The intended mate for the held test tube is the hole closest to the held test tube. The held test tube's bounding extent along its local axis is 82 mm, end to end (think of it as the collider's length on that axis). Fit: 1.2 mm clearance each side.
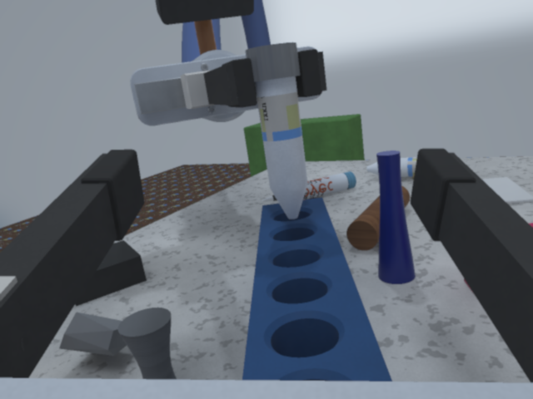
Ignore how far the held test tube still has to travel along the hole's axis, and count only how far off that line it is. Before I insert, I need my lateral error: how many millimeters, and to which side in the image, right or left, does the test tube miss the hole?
1 mm, right
